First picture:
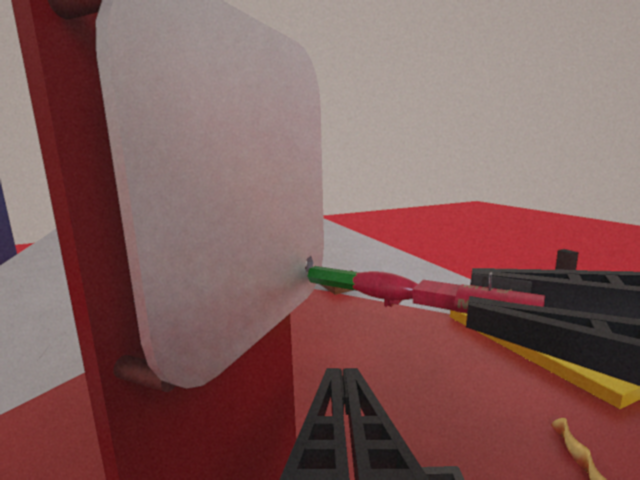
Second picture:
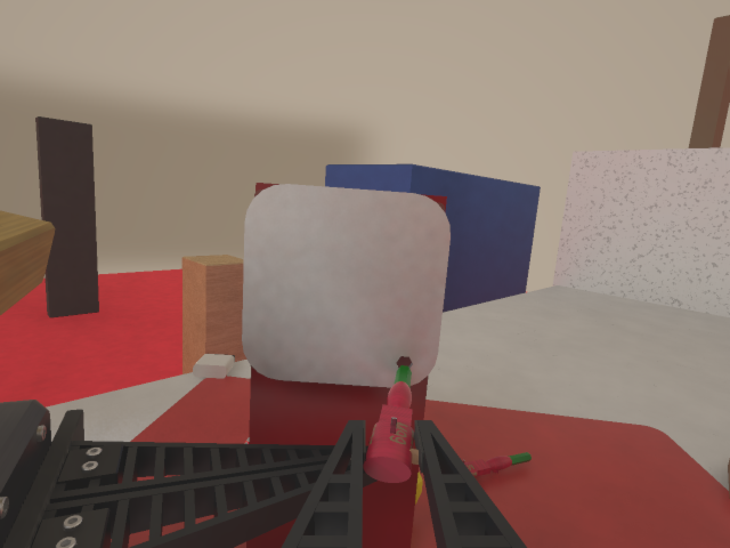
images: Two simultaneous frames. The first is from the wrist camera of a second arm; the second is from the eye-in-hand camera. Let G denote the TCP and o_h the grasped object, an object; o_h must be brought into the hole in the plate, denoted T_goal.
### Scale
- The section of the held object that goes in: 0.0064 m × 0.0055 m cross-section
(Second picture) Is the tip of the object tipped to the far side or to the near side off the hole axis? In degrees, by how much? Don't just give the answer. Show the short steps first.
If it were straight, the object would be seen about 24° from end-on
It's seen about 21° from end-on
Its tail end leans 24 - 21 = 3° to the near side, so its tip points to the far side
So: 3 deg to the far side
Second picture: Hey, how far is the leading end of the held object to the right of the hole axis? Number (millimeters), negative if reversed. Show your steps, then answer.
Tip at (404, 371), hole at (404, 363)
Gap along the axis ≈ 0.6 mm
Pushed straight in, it lands at (404, 370)
Its miss has a component of 1.9 px left
Scale that way ≈ 2.34 px/mm
Offset = 1.9 / 2.34 = 0.8 mm
So: -0.8
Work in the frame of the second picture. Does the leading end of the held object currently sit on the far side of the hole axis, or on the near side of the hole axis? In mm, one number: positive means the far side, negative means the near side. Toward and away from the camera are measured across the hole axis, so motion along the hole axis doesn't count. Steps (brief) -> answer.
The second picture: tip at (404, 371), hole at (404, 363)
The first picture: tip at (311, 273), hole at (309, 265)
Let g be the gap along the axis, d the offset away from the second picture's camera, and s the offset to the right in the second picture
s ≈ -0.8 mm
In the second picture it looks 3.1 mm out along the axis: 0.38 g + 0.92 d + 0.01 s = 3.1
In the first picture it looks 1.1 mm out along the axis: 0.91 g + 0.25 d + 0.32 s = 1.1
Solving: g = 0.6 mm, d = 3.1 mm
So: 3.1
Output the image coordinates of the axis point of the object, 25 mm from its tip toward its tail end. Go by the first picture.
(376, 284)
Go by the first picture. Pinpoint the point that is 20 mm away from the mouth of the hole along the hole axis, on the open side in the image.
(363, 271)
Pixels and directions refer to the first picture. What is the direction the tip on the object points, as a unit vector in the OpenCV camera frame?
[-0.84, -0.09, 0.53]
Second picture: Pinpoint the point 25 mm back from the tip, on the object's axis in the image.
(400, 396)
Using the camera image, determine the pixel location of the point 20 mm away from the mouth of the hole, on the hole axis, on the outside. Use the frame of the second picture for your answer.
(409, 383)
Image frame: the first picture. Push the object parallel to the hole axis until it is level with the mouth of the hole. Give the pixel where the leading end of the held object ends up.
(309, 273)
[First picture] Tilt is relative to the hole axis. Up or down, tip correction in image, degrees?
Down 2°
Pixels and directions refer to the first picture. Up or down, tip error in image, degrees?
Up 2°
